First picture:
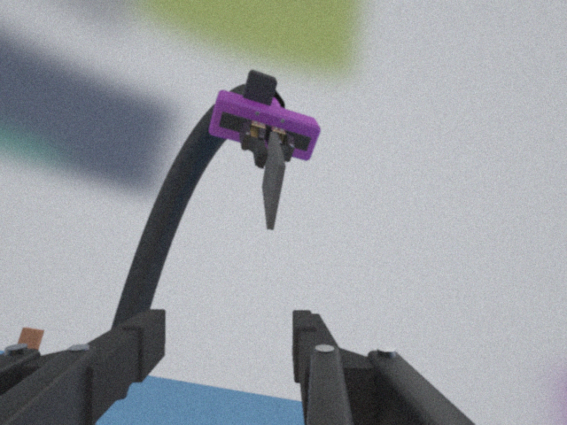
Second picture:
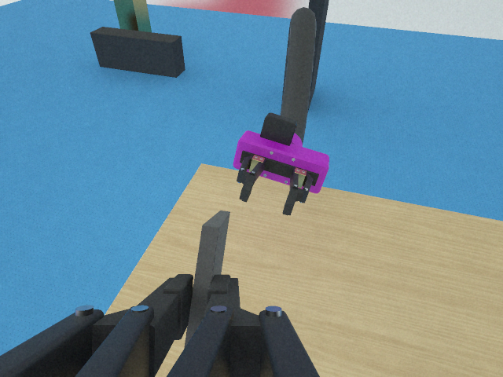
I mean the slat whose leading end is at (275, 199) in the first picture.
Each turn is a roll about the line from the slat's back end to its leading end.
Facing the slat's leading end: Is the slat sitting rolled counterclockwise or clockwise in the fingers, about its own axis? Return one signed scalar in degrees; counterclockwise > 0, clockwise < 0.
7.8
